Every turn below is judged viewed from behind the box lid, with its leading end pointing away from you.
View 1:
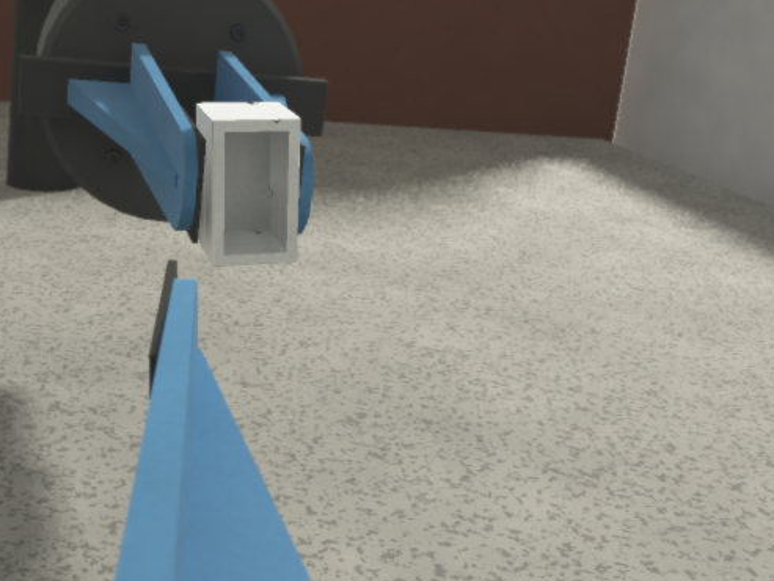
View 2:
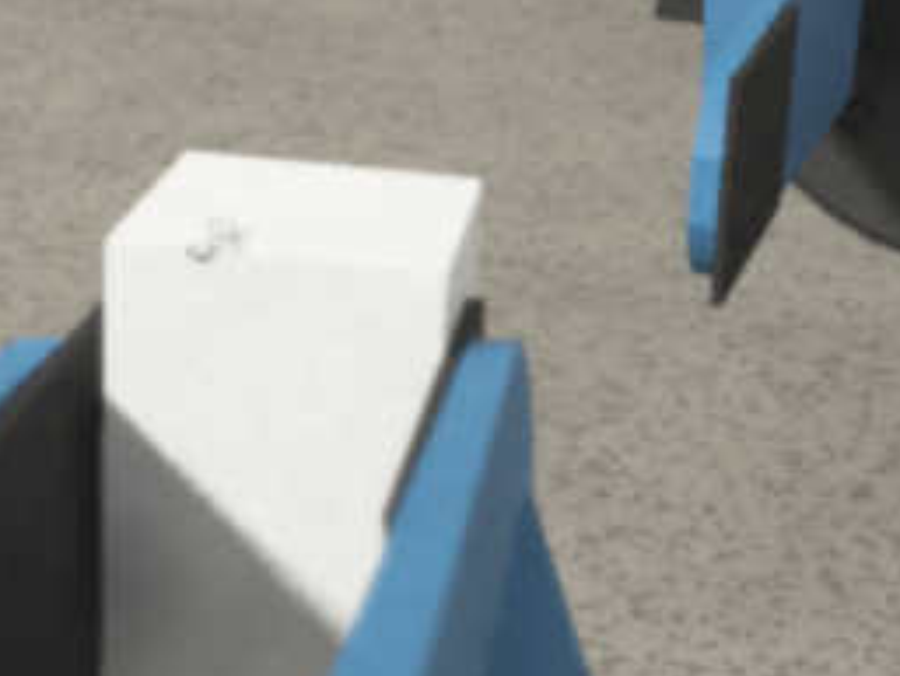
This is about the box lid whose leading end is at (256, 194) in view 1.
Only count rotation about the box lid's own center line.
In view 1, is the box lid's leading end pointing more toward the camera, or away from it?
Toward

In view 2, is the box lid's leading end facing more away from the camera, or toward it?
Away

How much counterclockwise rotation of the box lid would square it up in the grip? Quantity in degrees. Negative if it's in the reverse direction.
+5
